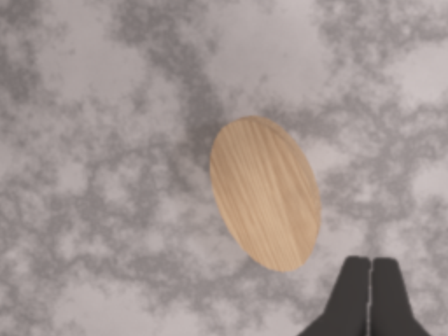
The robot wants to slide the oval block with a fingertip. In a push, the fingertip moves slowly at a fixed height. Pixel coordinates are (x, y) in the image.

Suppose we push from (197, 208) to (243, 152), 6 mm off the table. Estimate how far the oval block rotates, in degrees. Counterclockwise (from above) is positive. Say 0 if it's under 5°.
-36
